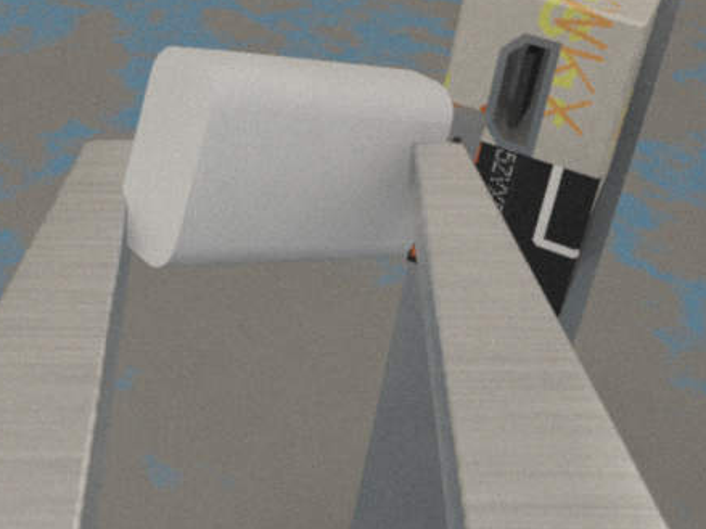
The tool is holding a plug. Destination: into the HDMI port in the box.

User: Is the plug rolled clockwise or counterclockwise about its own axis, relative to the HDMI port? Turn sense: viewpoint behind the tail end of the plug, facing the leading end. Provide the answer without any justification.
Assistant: Counterclockwise
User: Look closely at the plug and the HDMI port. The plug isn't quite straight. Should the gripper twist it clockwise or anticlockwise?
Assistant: clockwise
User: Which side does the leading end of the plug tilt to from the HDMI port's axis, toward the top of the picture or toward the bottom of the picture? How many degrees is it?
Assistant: Down, 19°
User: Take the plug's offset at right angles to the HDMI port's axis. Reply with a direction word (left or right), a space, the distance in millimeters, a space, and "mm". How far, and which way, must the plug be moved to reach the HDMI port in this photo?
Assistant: right 1.5 mm
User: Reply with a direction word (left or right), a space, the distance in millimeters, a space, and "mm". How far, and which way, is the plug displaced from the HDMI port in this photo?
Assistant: left 1.5 mm
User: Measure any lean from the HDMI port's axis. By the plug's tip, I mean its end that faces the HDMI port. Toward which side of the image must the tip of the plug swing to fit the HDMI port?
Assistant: Left
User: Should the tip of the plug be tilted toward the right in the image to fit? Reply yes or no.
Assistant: no
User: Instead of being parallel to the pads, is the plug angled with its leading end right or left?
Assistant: Right
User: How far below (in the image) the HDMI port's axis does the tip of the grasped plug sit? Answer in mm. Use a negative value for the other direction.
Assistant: -0.2
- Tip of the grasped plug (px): (457,165)
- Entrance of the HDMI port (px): (519,93)
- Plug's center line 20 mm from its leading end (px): (330,161)
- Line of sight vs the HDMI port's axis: 27°
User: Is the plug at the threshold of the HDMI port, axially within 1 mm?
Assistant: No
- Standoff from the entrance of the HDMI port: 22.7 mm
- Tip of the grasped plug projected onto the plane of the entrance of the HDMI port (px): (507,89)
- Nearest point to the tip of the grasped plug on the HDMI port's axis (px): (470,170)
